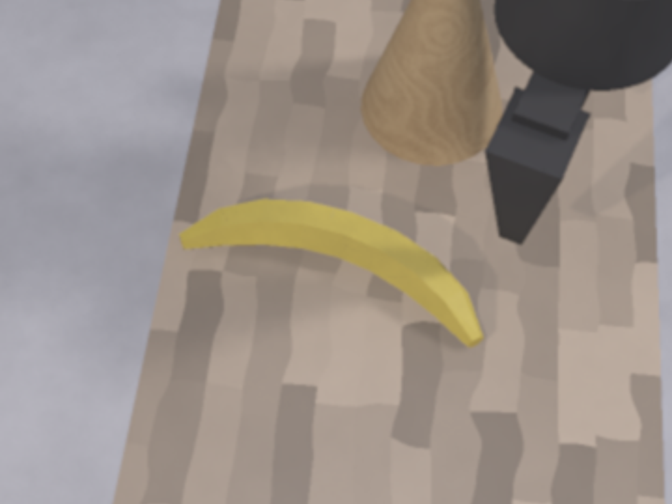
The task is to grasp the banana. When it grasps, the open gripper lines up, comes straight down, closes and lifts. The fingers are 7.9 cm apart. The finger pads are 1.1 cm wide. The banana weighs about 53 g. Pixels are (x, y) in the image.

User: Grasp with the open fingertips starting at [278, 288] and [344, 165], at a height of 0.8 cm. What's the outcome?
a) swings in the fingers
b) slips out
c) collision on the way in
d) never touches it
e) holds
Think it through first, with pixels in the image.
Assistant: Way in: clear.
The fingers overlap it by 1.5 cm from their tips.
Width at the pads: 2.8 cm
Once gripped, the pads press on it about 10° from head-on.
Weight: about 53 g
Center of mass: [341, 247], 2.0 cm horizontally from the middle of where it's gripped
The pads can hold that.
Answer: e
